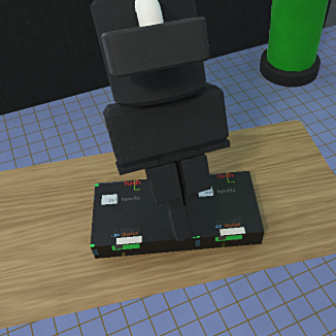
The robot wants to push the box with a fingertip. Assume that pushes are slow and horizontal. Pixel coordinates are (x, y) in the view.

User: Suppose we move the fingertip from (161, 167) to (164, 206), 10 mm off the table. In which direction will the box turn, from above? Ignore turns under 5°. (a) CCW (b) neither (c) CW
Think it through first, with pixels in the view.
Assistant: In the view, it goes mostly down.
The center of mass is at (176, 212).
The push's line passes left of the center of mass.
Pushing down, left of the center of mass, turns it counterclockwise.
Answer: a
